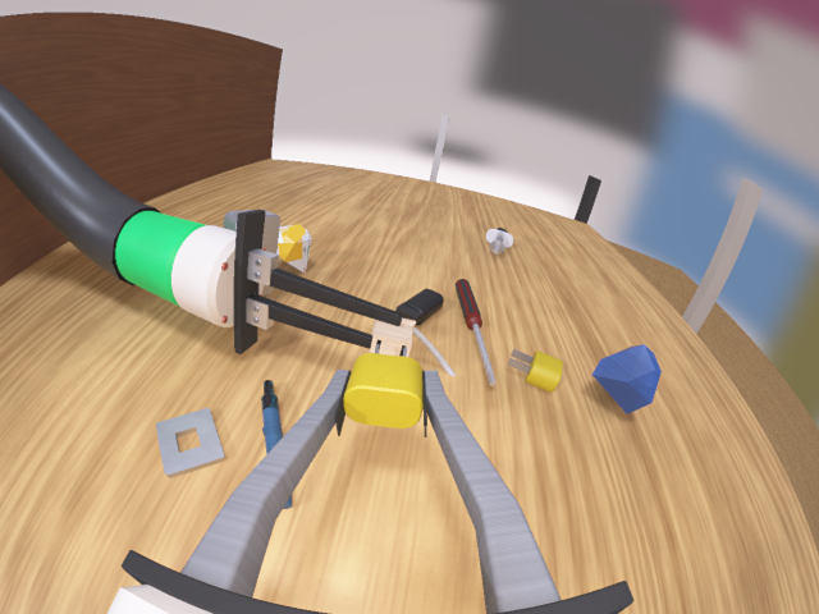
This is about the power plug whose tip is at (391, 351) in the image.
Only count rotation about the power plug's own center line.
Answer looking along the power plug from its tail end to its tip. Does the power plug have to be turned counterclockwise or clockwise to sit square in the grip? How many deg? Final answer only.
6° counterclockwise
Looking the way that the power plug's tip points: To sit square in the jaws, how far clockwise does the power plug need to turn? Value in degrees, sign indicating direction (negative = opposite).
-6
